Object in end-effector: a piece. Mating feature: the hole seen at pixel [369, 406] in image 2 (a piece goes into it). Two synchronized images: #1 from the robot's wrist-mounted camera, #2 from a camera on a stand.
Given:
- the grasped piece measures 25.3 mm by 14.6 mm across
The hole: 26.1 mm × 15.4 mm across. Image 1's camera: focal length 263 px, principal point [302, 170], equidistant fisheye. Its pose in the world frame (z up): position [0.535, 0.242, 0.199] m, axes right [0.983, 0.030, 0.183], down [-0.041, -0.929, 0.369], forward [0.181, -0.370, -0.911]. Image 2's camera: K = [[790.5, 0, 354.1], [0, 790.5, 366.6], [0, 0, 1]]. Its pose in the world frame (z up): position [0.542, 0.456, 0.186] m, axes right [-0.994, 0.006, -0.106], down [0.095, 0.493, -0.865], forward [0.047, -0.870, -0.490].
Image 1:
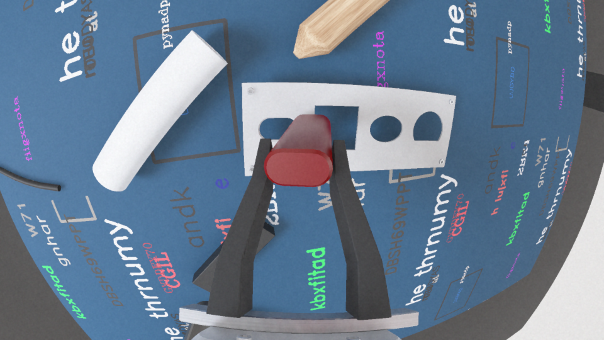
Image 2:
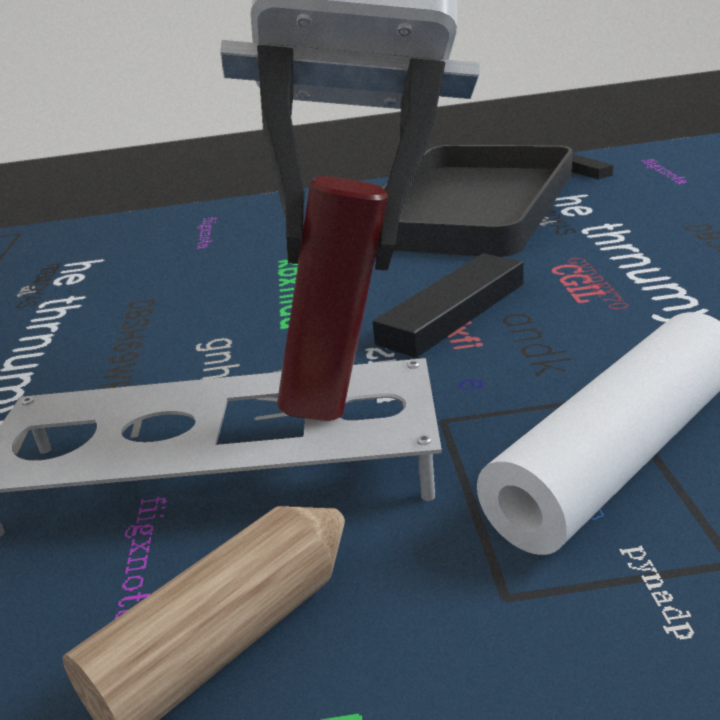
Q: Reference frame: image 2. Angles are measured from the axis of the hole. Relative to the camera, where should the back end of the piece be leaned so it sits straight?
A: Away from the camera
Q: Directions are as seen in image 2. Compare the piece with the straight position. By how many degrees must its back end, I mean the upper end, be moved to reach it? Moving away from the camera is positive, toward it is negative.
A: +3°
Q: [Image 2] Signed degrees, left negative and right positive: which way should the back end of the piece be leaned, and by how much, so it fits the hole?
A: -16°
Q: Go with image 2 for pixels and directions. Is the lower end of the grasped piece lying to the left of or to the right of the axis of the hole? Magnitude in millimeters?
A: left, 22.4 mm
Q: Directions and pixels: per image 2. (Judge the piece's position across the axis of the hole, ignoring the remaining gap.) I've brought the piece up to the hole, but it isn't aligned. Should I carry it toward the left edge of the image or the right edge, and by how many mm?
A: The right edge, 22.4 mm
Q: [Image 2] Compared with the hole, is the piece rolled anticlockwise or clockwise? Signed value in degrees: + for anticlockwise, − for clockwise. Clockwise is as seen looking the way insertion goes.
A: 1
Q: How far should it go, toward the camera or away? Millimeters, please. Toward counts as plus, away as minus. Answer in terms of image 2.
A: -1.6 mm
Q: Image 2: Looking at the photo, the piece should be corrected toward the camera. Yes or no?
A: No
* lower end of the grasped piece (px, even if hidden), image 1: [311, 124]
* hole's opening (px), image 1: [278, 129]
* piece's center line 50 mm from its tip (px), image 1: [305, 143]
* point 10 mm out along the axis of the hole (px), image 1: [280, 132]
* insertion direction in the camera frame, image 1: [-0.18, -0.37, 0.91]
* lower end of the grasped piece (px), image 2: [310, 409]
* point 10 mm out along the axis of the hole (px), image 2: [366, 384]
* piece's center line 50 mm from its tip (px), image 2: [331, 290]
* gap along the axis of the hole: 3.3 mm
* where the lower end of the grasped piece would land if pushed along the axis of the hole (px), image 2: [311, 417]
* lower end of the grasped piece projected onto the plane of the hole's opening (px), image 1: [310, 123]
